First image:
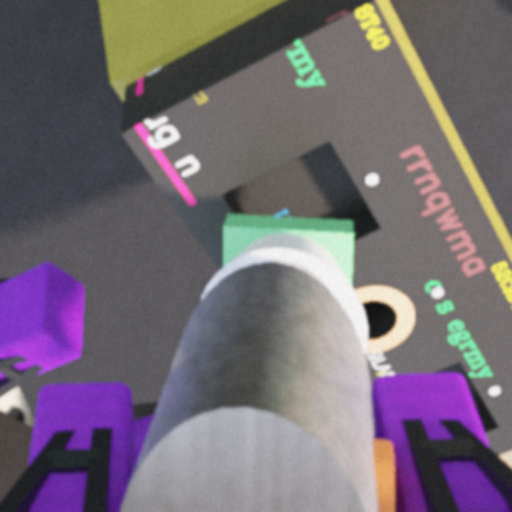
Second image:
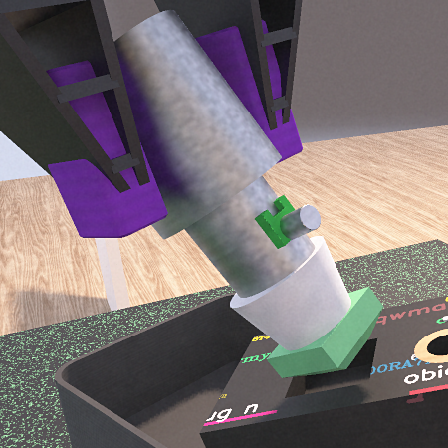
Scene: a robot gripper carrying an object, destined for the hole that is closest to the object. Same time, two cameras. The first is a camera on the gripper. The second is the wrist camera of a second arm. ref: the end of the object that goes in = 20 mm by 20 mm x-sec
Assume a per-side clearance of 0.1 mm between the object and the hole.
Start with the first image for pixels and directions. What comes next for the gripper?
Tilt the object's back end 7° right and 17° farther from the camera, pivoting on its tip. Twist it 29° counterclockwise, as seen from its back end. Move the object 0.0039 m right and 0.0064 m closer to the camera. Then slide it straight in.
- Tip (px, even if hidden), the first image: (289, 265)
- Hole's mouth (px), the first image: (302, 211)
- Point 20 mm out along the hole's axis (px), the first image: (319, 287)
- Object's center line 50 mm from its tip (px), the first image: (266, 431)
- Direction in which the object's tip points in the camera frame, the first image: [0.17, -0.23, 0.96]
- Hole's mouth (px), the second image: (333, 366)
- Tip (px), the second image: (343, 356)
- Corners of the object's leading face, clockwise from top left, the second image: (340, 344), (369, 337), (346, 369), (317, 374)
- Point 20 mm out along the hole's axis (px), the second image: (307, 293)
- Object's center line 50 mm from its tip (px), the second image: (202, 176)
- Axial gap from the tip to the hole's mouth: 0.0053 m
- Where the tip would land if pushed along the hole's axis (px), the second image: (349, 375)
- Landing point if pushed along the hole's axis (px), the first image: (285, 246)

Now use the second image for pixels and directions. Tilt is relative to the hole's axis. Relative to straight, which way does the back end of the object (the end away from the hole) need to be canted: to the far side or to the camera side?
Camera side

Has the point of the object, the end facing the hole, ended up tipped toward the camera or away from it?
Toward the camera
